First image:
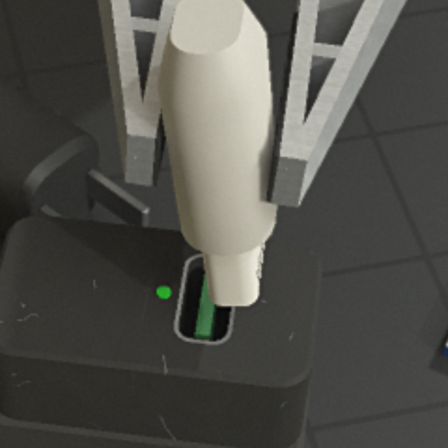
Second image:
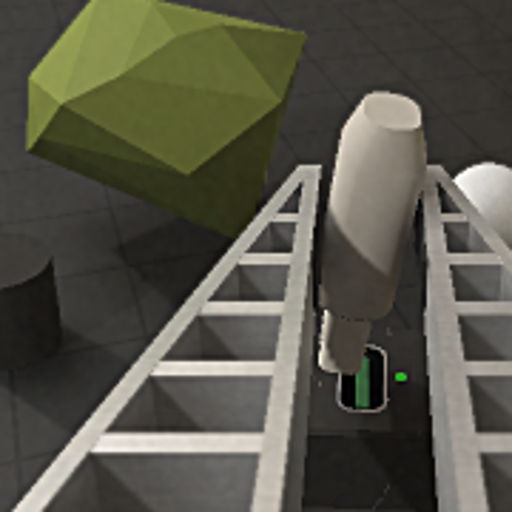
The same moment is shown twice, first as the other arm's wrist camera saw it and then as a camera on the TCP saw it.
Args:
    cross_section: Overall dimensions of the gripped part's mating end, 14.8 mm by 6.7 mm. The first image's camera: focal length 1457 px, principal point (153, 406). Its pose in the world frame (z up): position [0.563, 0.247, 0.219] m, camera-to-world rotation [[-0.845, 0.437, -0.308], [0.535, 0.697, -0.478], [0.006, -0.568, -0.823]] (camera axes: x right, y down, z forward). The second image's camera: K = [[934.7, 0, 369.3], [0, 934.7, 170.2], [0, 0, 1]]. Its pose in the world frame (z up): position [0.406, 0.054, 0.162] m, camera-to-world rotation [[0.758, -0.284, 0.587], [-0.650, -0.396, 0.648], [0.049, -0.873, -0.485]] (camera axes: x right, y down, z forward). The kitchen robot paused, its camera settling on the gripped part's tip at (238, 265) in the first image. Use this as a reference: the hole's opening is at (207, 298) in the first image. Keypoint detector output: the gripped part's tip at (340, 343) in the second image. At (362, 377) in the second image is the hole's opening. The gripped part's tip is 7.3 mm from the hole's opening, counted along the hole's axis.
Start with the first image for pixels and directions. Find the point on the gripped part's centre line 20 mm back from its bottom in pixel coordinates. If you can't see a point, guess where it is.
(225, 161)
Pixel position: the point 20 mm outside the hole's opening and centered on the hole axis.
(213, 202)
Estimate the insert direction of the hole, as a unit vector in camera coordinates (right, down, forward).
[-0.01, 0.57, 0.82]
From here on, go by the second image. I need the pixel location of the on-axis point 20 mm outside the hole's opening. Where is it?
(368, 278)
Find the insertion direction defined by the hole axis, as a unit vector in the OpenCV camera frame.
[-0.05, 0.87, 0.48]
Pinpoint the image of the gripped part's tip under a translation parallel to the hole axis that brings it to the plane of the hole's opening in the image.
(339, 378)
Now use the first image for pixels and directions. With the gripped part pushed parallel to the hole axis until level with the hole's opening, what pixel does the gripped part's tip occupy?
(235, 299)
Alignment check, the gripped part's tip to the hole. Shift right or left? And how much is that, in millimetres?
3.9 mm left
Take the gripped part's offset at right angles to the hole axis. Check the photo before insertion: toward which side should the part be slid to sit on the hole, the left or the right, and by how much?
The left, 3.9 mm
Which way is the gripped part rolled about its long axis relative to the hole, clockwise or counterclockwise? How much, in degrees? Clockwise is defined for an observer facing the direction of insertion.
0°
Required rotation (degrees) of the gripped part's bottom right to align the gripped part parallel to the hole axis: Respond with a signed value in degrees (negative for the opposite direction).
-8
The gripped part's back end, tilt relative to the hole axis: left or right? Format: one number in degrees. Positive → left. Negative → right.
8
